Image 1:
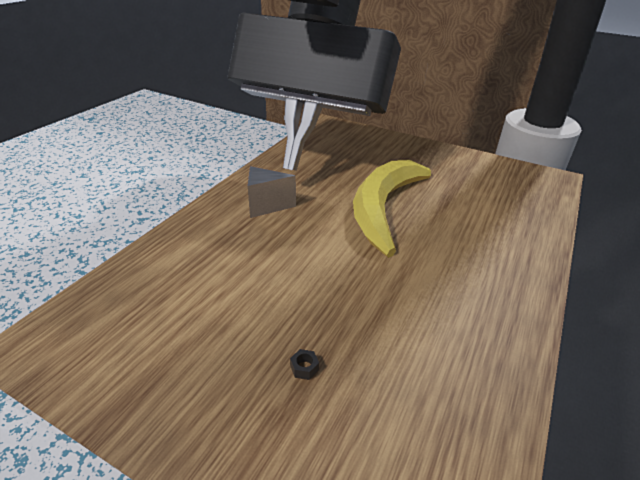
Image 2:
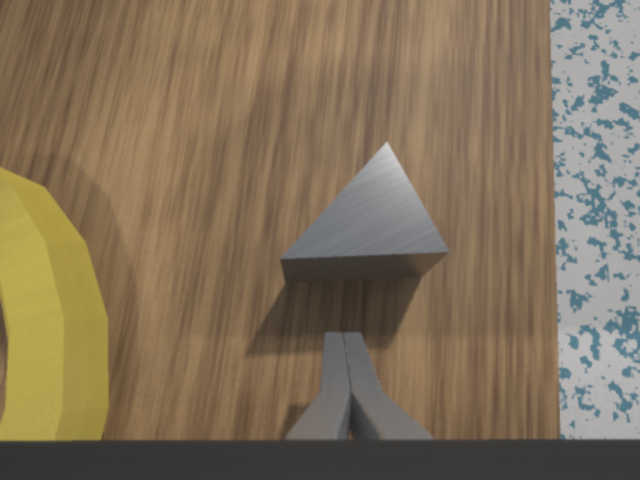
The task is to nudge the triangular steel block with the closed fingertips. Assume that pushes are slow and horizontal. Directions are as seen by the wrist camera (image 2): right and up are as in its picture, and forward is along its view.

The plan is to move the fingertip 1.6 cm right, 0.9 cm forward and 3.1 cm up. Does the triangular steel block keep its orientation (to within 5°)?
No.

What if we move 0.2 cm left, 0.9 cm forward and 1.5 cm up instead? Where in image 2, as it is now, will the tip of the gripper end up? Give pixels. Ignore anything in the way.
(335, 294)

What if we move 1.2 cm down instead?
(342, 394)

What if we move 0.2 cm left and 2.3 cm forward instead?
(332, 335)

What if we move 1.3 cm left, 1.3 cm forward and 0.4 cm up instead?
(297, 327)
